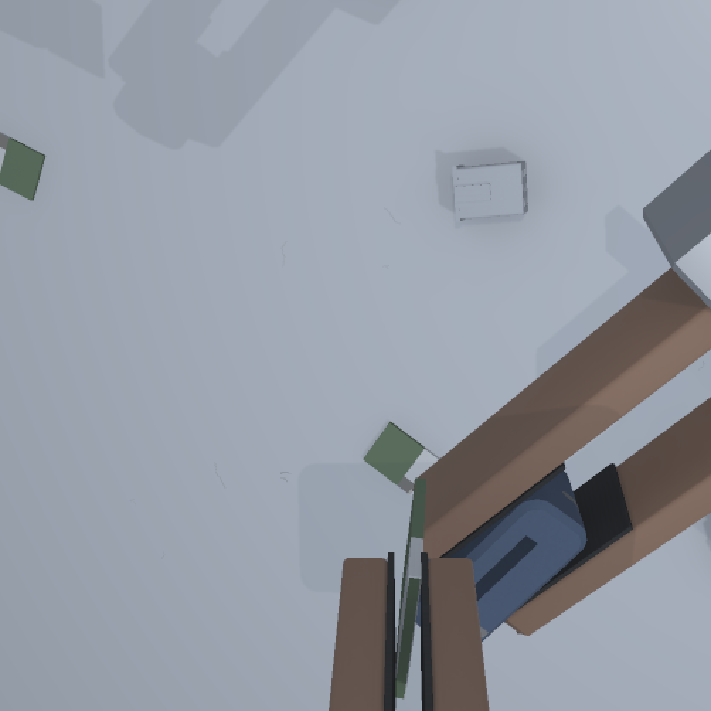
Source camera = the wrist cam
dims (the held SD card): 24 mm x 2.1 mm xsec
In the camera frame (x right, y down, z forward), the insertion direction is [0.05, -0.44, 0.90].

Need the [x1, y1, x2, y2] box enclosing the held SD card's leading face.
[401, 477, 426, 586]
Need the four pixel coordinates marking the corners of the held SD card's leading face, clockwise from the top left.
[415, 477], [426, 478], [412, 586], [401, 584]
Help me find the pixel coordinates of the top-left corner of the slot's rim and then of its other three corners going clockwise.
[441, 616], [526, 535], [538, 543], [453, 624]
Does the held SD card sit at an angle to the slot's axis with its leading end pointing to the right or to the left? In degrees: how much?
2° right
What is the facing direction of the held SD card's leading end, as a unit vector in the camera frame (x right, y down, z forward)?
[0.09, -0.40, 0.91]
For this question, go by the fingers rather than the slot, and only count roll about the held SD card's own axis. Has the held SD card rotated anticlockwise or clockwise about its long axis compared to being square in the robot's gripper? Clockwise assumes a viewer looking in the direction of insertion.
Clockwise
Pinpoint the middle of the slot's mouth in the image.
[488, 581]
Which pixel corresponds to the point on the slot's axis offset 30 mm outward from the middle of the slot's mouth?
[503, 691]
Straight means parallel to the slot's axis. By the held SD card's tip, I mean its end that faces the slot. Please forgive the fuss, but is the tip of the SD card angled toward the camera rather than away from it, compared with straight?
No
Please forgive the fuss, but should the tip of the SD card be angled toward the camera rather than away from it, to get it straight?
Yes
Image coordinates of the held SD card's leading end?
[413, 533]
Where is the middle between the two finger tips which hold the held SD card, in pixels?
[407, 608]
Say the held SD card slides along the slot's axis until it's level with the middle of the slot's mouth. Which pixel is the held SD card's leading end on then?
[413, 531]
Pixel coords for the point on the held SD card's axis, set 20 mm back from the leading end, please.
[409, 595]
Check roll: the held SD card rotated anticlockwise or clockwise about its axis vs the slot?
Anticlockwise
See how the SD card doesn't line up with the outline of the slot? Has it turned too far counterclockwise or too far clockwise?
counterclockwise
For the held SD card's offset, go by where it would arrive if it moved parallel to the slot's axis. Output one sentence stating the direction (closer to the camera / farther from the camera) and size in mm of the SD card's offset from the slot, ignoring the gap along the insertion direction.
The SD card is 12.6 mm closer to the camera.
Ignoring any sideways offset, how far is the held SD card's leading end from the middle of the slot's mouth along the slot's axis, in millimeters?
0.6 mm
